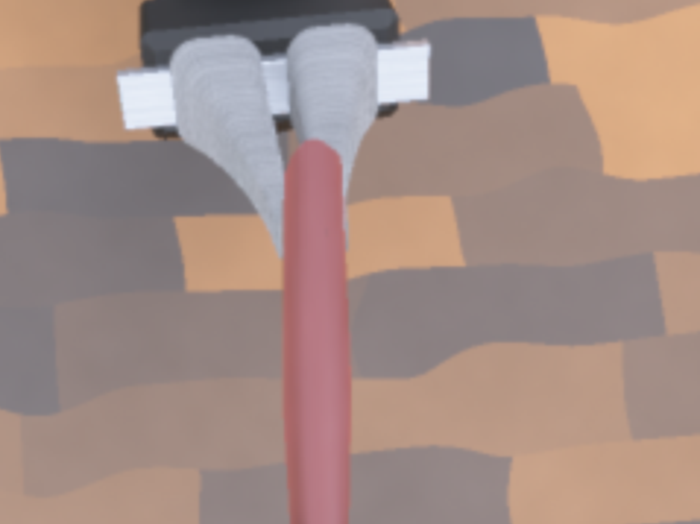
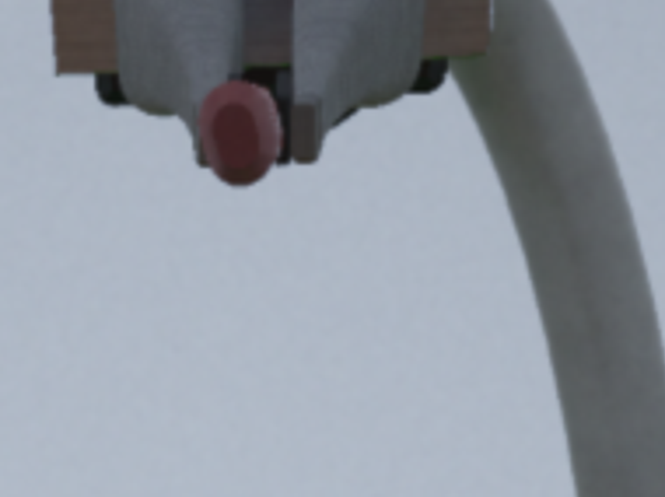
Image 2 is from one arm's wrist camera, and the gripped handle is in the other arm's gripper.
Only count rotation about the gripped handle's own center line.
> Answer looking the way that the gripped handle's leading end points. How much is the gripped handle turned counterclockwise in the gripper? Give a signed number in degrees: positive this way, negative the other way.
-16

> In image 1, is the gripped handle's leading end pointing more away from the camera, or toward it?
away

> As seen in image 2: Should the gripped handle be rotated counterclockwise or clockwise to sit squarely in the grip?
clockwise
